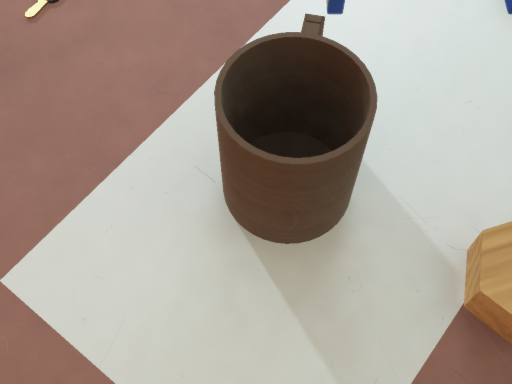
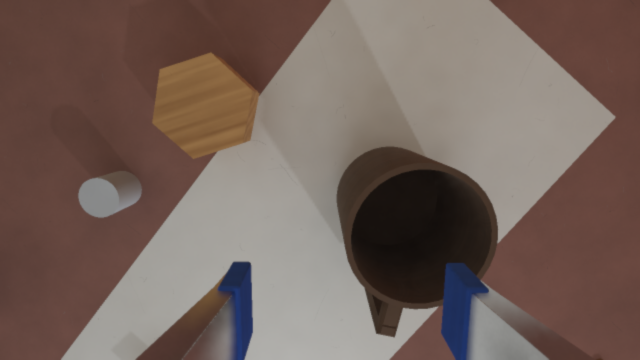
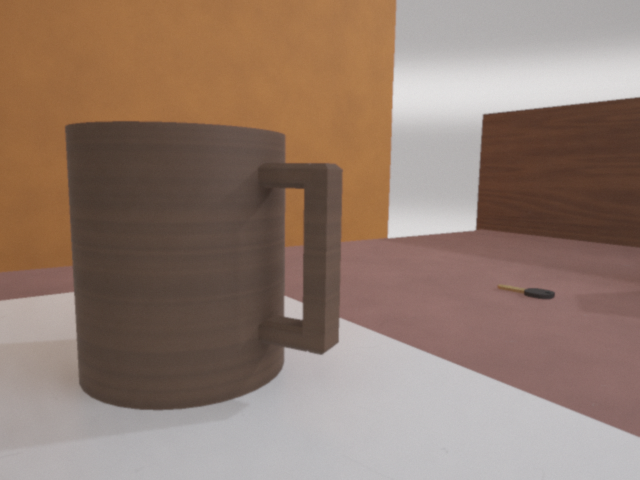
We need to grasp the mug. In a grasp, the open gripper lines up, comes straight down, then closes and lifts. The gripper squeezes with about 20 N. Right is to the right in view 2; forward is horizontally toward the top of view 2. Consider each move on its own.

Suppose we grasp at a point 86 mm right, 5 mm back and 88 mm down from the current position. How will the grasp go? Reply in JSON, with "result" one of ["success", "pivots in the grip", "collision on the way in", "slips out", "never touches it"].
{"result": "success"}

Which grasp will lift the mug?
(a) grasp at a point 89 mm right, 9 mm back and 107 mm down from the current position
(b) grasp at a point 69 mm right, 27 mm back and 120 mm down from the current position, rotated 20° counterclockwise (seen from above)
(a)

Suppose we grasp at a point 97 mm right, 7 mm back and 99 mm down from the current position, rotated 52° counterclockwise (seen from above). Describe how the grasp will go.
A finger hits the mug on the way in.

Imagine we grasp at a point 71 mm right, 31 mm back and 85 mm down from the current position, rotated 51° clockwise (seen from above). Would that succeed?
Yes.

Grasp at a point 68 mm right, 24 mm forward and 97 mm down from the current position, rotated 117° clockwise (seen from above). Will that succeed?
Yes.

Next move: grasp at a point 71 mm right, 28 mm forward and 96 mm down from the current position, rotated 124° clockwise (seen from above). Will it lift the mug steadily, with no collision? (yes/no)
yes

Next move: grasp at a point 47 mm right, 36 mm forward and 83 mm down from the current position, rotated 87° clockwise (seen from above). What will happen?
It's held firmly, and lifts cleanly.
